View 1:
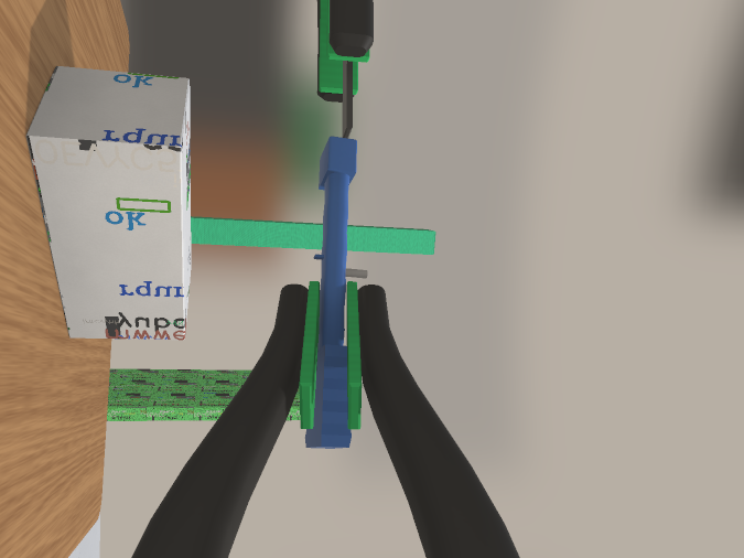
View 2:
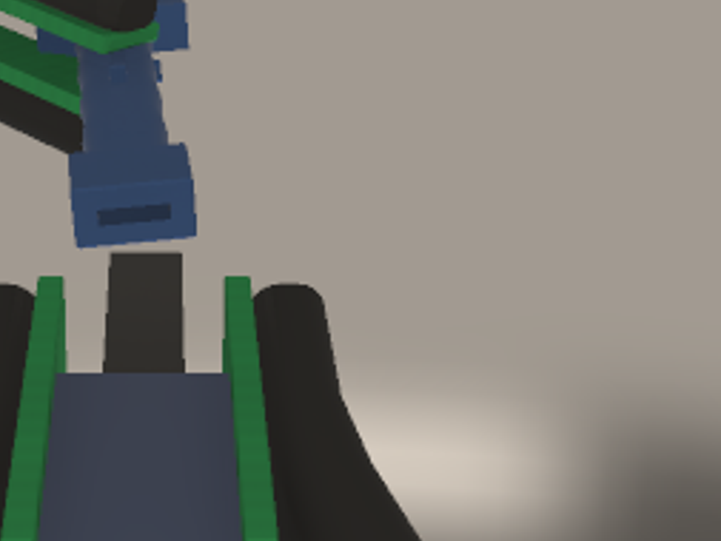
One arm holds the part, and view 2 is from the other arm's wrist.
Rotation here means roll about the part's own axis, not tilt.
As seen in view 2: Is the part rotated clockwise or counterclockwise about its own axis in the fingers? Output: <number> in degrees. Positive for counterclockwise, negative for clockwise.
13
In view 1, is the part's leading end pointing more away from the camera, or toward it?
Away
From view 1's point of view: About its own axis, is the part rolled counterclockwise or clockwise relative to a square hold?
Clockwise
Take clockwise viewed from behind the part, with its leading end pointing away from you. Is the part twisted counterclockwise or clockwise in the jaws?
Clockwise
